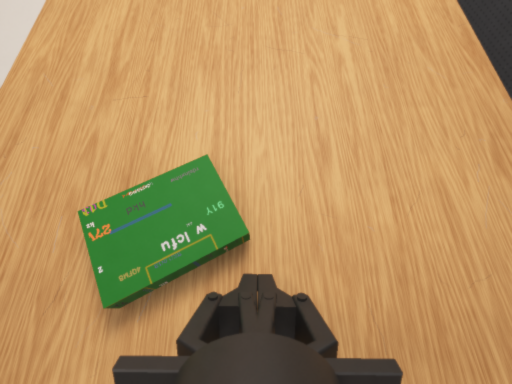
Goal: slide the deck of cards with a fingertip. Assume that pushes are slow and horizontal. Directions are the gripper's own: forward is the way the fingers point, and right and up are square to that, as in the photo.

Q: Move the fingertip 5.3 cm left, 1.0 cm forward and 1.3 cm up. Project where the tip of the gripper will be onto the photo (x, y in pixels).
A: (166, 257)

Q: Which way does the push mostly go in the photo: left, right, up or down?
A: left

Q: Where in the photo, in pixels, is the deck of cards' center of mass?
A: (166, 225)

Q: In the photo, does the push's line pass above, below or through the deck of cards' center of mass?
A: Below it

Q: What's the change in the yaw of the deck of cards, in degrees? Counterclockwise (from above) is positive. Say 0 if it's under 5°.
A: -21
